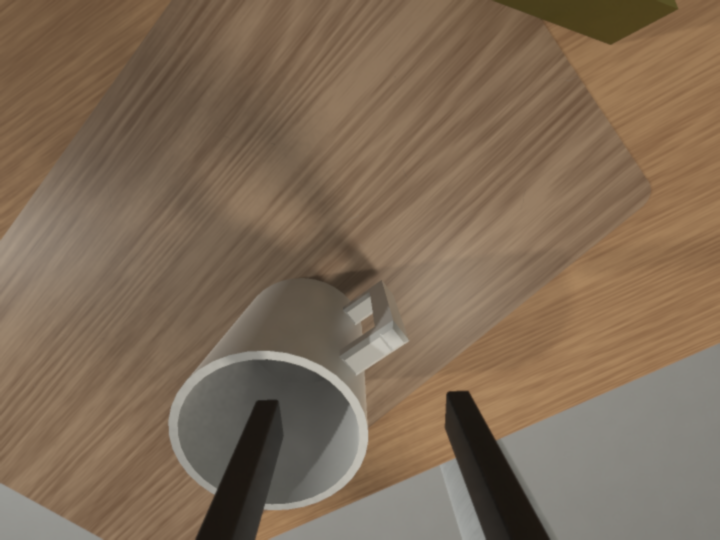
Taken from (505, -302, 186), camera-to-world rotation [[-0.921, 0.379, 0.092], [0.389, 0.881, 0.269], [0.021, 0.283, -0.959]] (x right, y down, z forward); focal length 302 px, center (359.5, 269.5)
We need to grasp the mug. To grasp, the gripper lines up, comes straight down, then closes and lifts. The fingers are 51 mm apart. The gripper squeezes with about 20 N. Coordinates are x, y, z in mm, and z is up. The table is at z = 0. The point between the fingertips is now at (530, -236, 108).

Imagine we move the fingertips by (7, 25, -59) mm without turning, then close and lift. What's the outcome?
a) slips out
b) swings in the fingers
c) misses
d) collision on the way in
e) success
e

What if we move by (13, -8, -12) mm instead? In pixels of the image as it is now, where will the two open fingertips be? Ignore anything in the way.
(246, 386) and (393, 379)

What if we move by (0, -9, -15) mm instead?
(279, 366) and (424, 359)

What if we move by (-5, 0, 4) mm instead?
(292, 422) and (462, 413)

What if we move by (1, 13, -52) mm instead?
(316, 356) and (419, 352)

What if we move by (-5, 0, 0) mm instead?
(296, 411) and (460, 403)

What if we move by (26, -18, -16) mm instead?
(203, 370) and (346, 364)
